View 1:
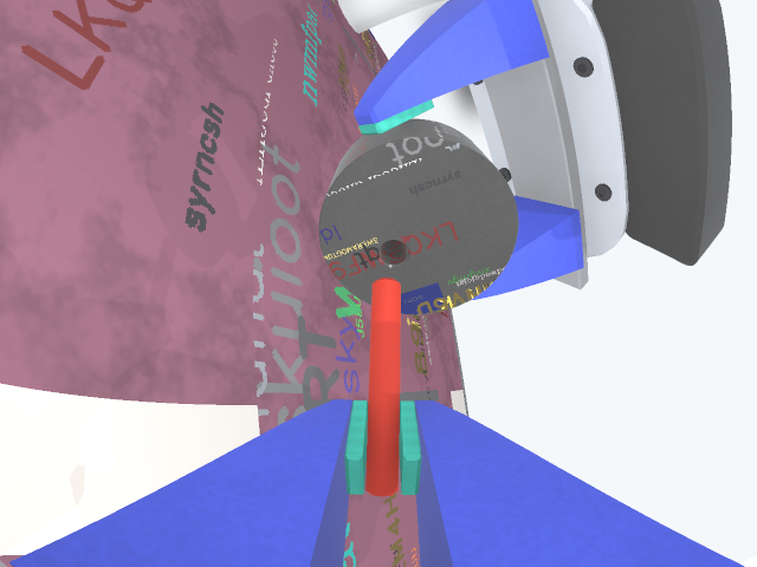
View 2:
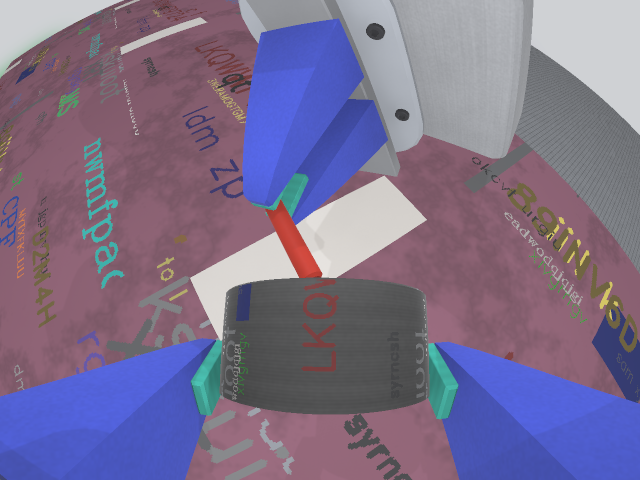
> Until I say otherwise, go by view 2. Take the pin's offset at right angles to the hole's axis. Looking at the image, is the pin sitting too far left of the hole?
Yes
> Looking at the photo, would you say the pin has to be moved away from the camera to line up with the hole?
No
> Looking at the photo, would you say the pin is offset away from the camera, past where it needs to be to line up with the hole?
Yes
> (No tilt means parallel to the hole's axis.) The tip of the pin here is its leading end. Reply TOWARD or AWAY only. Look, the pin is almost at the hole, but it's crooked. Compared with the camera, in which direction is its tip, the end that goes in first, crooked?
TOWARD
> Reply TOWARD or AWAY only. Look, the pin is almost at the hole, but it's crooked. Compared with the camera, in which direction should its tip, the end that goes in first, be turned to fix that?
AWAY
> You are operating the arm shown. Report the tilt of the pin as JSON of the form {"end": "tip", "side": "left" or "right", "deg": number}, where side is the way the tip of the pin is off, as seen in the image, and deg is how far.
{"end": "tip", "side": "right", "deg": 27}
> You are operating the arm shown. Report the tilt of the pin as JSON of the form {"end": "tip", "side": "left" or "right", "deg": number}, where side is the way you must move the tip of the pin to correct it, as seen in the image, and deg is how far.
{"end": "tip", "side": "left", "deg": 27}
